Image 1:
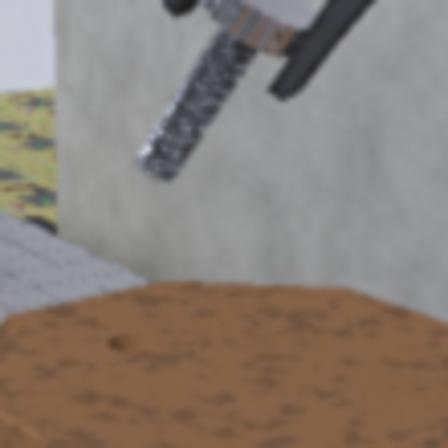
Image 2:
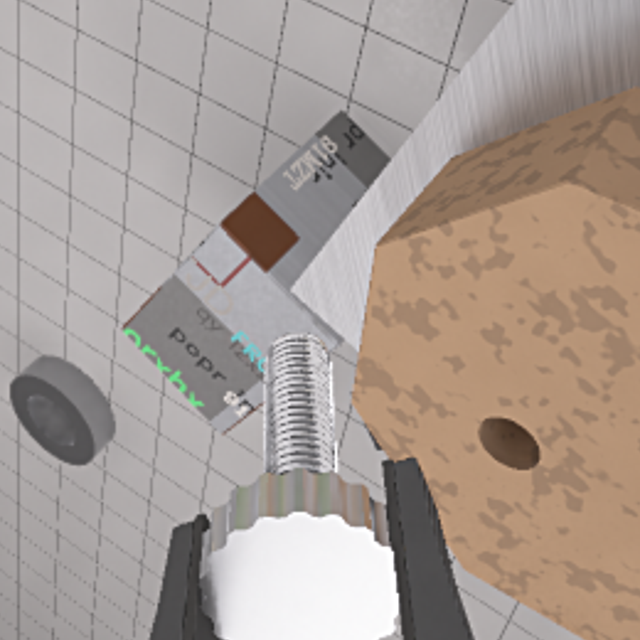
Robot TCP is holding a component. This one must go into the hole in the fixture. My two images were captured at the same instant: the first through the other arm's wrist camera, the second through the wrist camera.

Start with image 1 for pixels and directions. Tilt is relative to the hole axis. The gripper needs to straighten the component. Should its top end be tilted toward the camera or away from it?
away

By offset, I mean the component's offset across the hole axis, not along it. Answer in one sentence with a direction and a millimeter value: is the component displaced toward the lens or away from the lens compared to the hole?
It is displaced 31 mm away from the lens.

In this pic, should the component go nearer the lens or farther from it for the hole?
Nearer

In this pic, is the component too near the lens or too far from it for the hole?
Too far

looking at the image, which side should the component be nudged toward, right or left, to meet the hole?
left

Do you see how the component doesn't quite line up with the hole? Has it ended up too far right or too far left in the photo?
It's ended up too far right.

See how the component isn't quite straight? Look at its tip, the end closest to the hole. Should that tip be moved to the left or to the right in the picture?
Right

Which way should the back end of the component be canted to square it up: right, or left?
It should be canted left.
